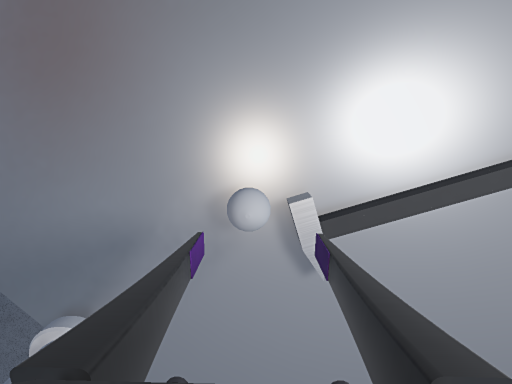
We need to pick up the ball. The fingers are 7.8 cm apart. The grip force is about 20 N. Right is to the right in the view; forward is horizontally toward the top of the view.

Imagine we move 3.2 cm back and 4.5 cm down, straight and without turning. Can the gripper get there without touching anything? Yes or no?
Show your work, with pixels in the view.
Path of the gripper's tip: [259, 243] to [259, 254]
Height above the table: 8.6 cm to 4.2 cm
Nothing is in the way.
Answer: Yes

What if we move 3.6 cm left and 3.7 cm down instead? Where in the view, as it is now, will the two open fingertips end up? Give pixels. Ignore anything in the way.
[173, 224] and [263, 225]

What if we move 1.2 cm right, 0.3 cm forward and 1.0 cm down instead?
[223, 233] and [328, 234]

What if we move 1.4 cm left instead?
[184, 242] and [294, 244]

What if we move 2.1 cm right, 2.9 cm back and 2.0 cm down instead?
[237, 265] and [333, 267]
